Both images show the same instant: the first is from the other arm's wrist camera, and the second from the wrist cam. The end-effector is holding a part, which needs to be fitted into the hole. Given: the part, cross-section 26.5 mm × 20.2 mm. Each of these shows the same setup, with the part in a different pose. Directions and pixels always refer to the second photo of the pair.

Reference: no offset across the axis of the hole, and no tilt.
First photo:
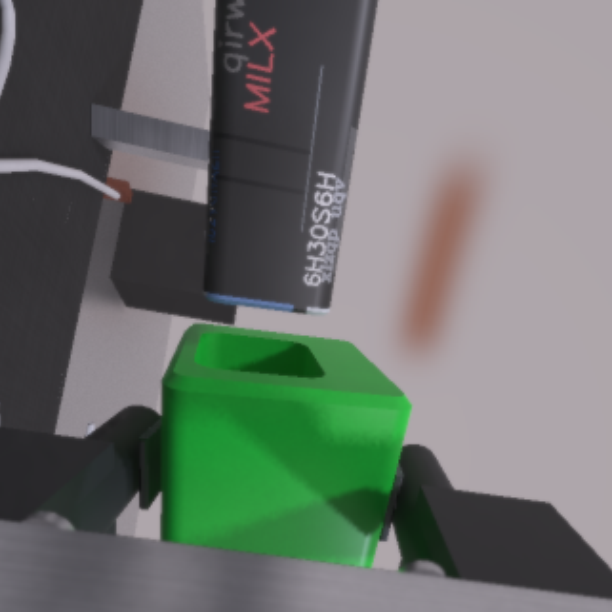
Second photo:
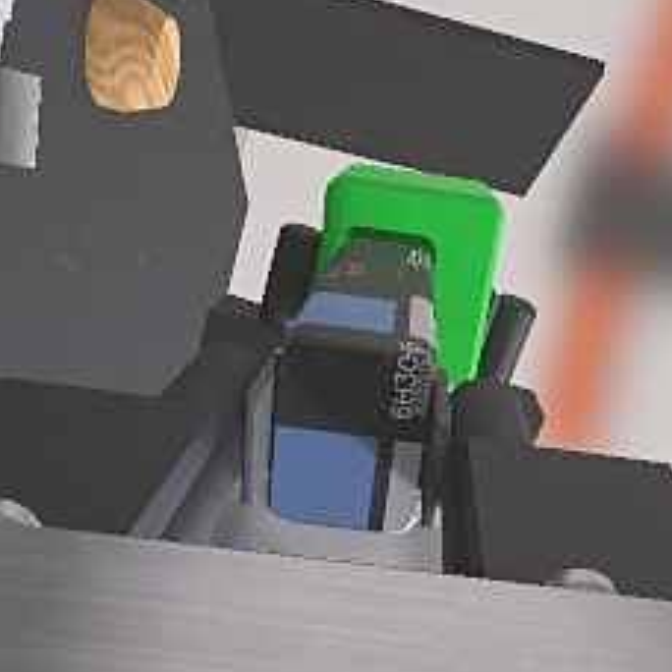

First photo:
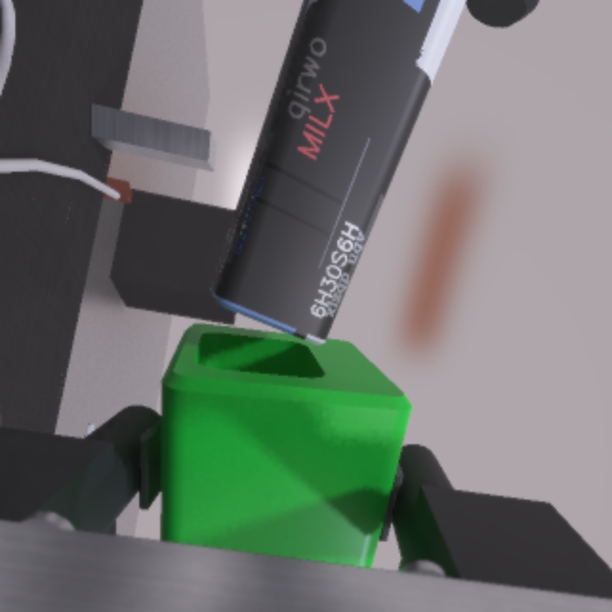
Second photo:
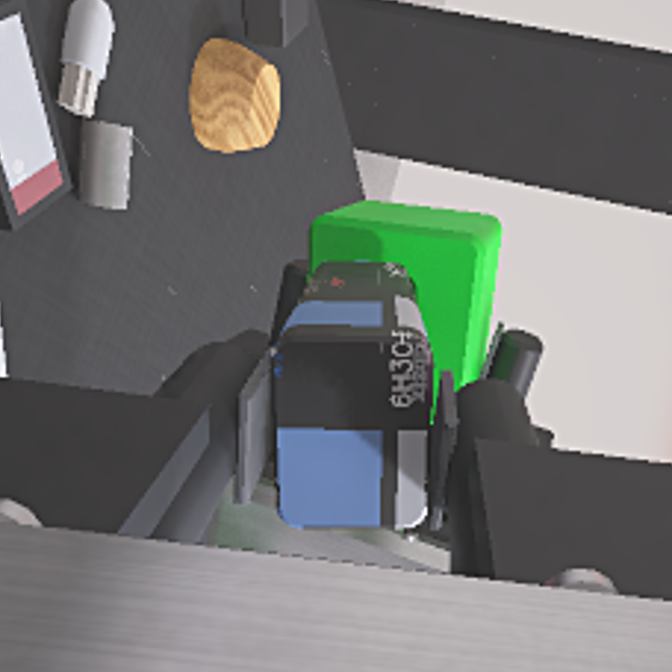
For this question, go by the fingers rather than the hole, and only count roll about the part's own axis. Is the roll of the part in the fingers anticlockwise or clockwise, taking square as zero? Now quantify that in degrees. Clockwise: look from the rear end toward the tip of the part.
6° anticlockwise

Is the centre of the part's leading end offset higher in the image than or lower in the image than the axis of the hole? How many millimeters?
3.4 mm higher

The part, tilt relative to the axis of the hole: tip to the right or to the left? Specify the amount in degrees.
15° left

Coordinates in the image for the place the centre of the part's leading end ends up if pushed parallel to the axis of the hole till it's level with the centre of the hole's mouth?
[368, 315]

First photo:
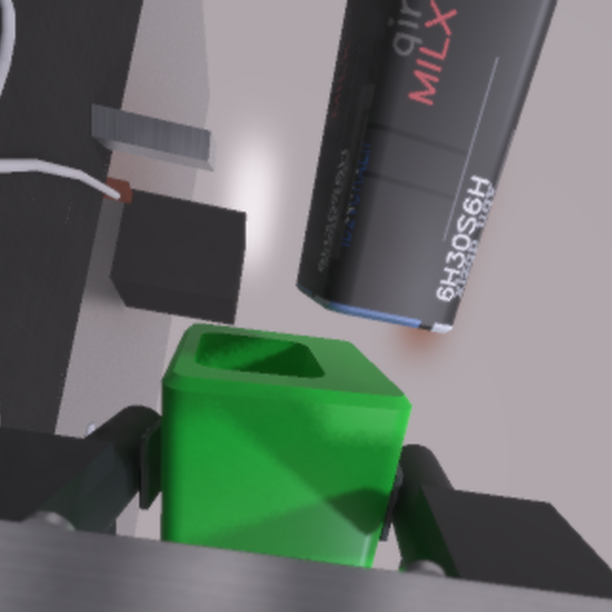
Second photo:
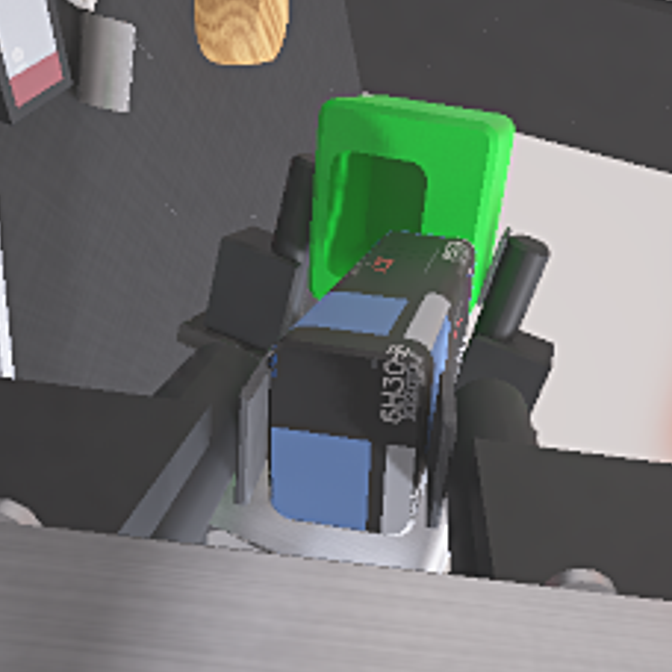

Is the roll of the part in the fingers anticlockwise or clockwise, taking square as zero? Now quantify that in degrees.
3° anticlockwise

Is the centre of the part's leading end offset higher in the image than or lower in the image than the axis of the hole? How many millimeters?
13.0 mm lower

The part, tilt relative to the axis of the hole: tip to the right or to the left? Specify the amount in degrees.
3° left

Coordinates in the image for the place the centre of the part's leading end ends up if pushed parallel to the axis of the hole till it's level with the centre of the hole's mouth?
[434, 282]

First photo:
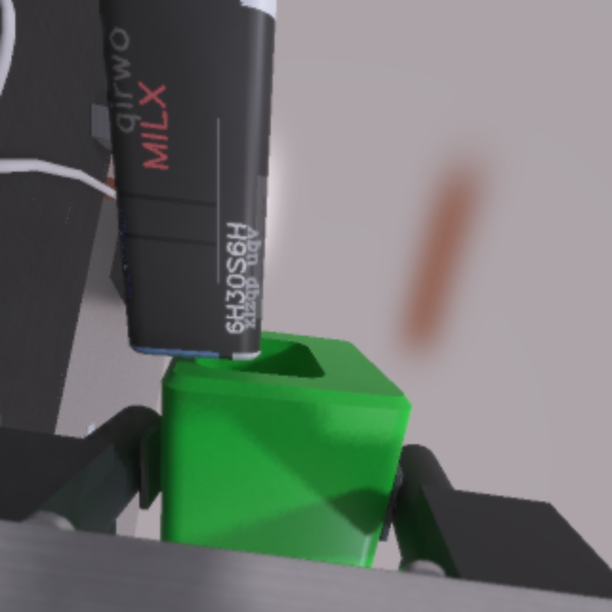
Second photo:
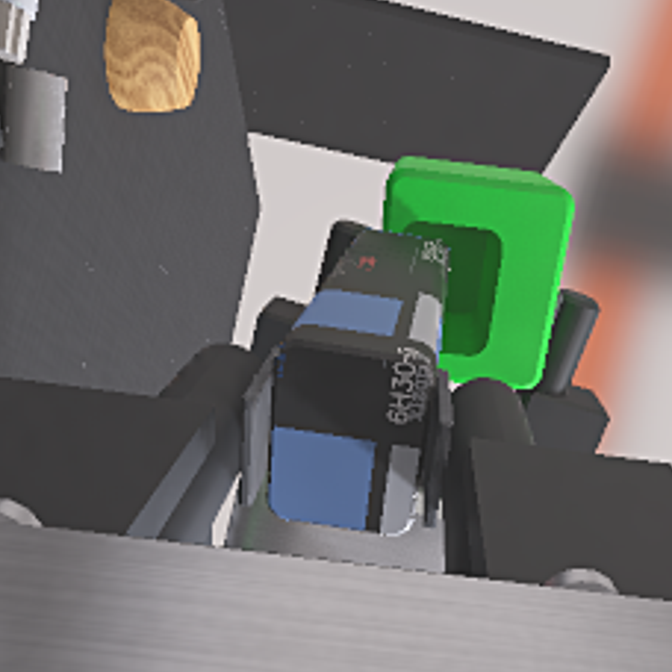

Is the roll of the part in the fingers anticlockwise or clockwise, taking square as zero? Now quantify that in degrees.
0°

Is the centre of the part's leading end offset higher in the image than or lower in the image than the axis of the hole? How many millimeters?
0.3 mm lower

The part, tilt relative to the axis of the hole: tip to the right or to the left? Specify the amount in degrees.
3° right

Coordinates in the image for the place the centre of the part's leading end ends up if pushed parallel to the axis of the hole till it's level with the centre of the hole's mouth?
[396, 292]
